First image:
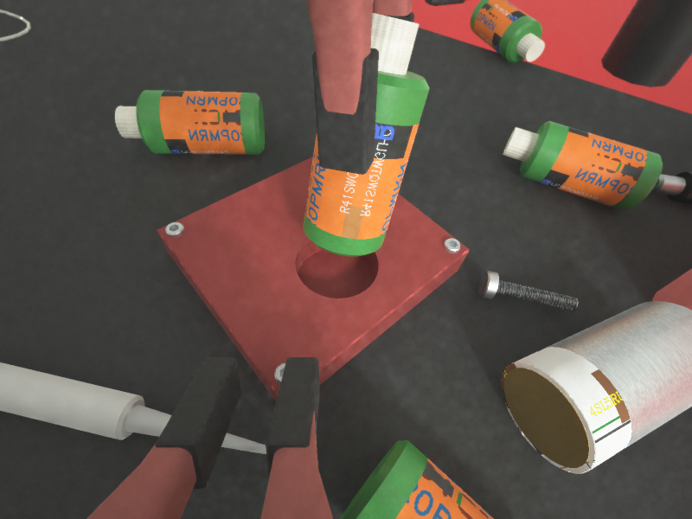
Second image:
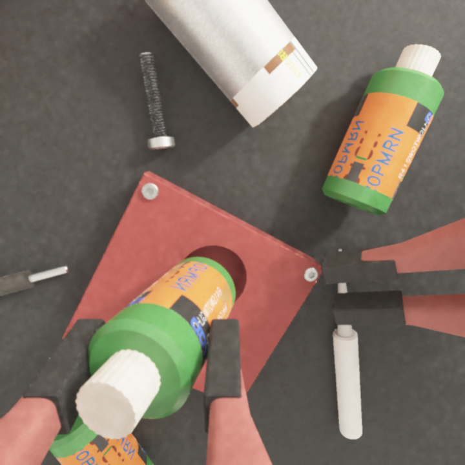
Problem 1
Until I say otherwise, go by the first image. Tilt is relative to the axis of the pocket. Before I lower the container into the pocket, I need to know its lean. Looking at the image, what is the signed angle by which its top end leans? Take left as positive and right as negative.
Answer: -5.7°
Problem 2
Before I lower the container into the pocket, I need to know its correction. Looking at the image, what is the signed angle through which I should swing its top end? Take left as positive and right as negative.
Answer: 5.7°
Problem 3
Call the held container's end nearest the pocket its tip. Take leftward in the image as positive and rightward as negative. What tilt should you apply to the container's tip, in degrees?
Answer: -5.7°
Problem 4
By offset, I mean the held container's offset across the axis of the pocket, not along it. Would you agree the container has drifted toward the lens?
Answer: No
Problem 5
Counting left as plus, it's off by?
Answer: -1.0 mm
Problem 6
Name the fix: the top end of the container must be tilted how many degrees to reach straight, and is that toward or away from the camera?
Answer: 19.3 degrees toward the camera
